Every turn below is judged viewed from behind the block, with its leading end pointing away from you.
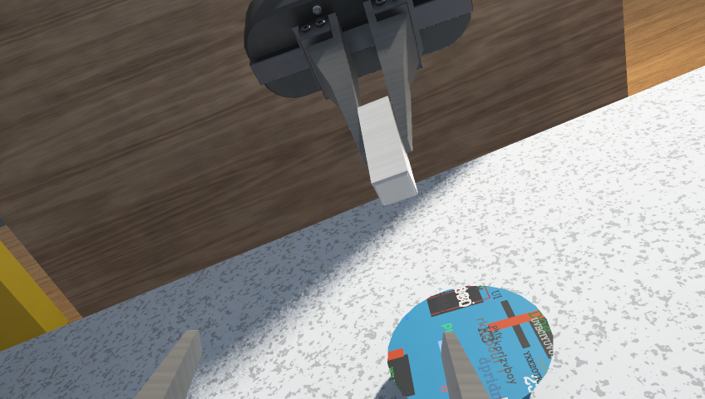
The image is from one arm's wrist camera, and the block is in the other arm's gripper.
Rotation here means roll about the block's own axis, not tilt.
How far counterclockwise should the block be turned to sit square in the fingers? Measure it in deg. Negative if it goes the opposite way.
4
